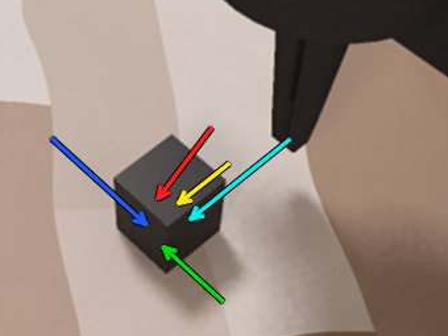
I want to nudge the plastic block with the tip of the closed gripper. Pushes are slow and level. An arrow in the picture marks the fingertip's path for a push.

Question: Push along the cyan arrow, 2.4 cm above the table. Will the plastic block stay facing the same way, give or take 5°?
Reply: No.
